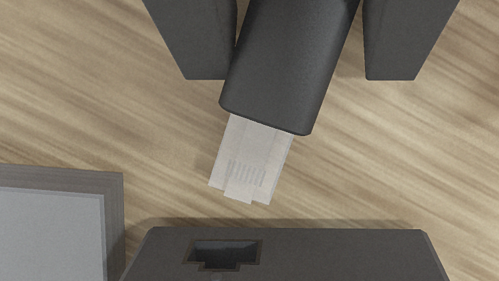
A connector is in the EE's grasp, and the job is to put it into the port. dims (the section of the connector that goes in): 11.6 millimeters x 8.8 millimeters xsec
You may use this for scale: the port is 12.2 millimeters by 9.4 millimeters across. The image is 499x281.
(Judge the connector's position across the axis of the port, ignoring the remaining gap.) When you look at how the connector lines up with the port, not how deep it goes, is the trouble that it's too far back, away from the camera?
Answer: Yes
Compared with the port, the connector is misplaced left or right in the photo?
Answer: Right
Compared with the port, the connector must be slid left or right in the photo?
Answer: Left
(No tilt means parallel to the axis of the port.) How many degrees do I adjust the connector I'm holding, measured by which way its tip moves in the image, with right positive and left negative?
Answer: 19°
